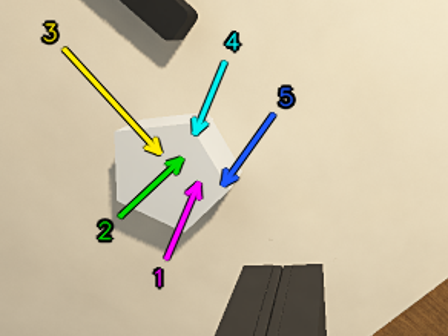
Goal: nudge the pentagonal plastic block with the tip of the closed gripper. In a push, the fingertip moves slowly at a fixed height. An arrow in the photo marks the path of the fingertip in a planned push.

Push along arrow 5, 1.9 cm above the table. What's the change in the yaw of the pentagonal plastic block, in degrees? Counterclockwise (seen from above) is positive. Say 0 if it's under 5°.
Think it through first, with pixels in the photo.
The push goes from (272, 115) to (223, 184).
In the photo, it goes mostly down.
The center of mass is at (177, 168).
The push's line passes right of the center of mass.
Pushing down, right of the center of mass, turns it clockwise.
Answer: -25
